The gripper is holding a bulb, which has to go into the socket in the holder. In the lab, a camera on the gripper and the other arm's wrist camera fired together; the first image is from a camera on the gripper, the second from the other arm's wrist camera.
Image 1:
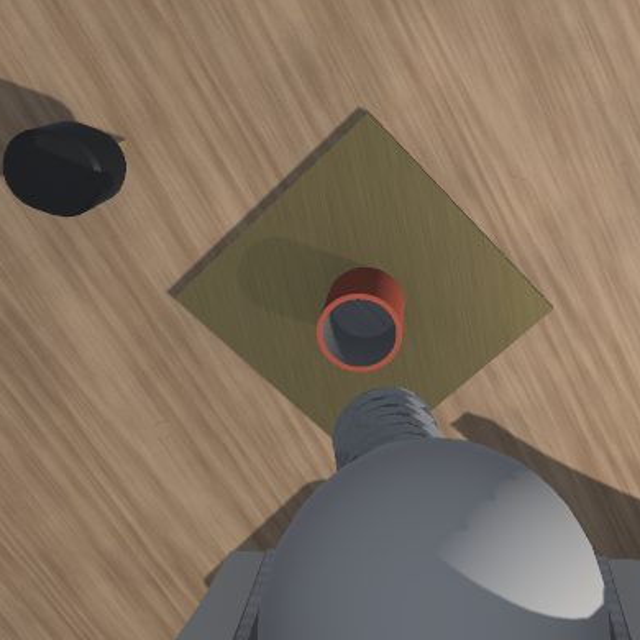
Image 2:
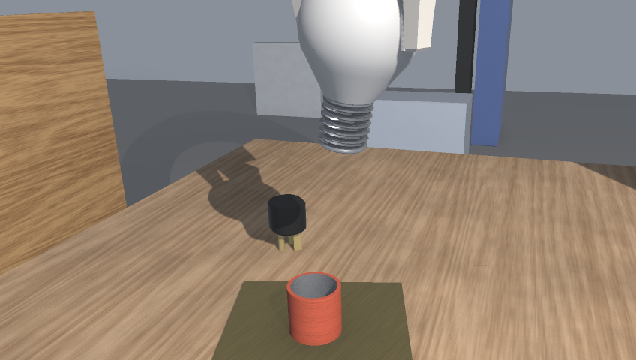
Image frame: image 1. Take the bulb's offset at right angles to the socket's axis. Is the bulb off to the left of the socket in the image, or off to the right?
It's off to the right.
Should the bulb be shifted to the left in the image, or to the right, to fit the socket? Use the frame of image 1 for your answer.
It should be shifted to the left.
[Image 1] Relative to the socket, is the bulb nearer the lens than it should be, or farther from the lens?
Nearer
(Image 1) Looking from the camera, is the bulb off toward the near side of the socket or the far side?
Near side
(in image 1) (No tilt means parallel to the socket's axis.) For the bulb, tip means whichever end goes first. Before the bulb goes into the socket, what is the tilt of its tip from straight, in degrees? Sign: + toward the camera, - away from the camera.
-3°
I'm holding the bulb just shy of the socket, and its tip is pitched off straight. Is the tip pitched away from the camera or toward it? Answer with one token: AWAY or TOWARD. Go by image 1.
AWAY
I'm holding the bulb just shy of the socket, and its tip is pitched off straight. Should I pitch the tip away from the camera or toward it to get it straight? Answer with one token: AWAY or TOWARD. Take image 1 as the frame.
TOWARD
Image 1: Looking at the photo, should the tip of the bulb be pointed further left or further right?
It should be pointed further right.
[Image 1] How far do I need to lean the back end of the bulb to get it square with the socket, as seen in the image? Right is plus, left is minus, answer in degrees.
-11°
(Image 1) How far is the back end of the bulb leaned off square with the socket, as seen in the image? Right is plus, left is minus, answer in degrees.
11°
